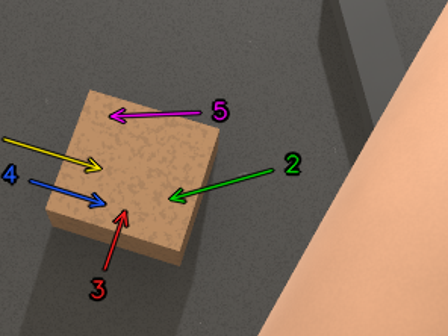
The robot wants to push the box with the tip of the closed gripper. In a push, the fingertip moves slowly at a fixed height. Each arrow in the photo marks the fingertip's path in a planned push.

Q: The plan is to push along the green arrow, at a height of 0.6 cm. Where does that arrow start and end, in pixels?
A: From (272, 170) to (171, 198)

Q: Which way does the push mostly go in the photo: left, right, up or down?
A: left

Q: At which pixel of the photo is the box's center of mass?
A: (134, 178)

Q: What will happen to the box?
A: It slides, and turns clockwise by about 15° (seen from above).
